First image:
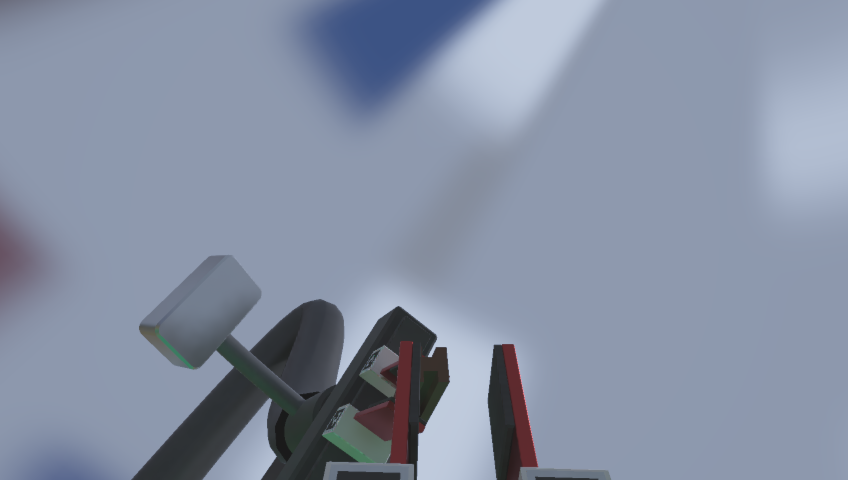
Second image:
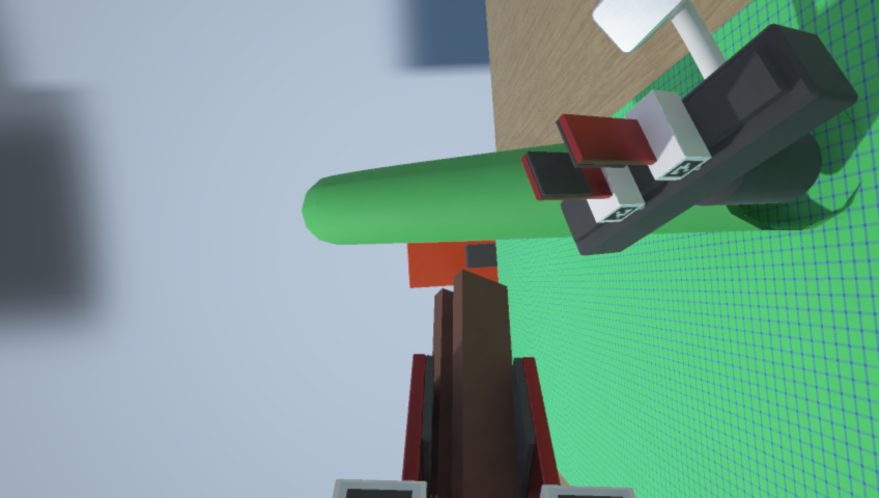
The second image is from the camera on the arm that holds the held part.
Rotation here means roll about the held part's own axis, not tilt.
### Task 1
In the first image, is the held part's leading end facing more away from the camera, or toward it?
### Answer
Toward
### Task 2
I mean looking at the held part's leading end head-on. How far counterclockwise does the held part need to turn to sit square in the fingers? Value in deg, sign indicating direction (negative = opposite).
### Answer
-29.7
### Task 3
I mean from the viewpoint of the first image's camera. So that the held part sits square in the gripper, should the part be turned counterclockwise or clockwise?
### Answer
Clockwise
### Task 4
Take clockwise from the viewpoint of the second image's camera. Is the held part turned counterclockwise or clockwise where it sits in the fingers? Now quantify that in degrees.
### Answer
29.7° clockwise
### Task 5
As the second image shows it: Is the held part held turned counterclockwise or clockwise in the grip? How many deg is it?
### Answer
29.7° clockwise
